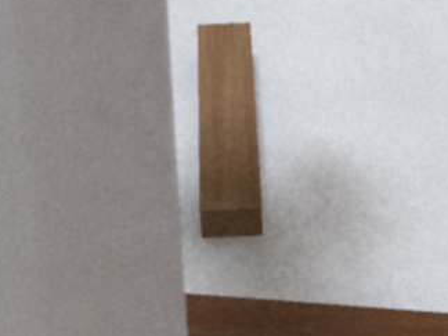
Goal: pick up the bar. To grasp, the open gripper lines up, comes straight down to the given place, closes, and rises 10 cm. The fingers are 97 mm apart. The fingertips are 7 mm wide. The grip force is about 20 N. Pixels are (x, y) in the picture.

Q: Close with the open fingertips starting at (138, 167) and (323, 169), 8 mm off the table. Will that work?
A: Yes
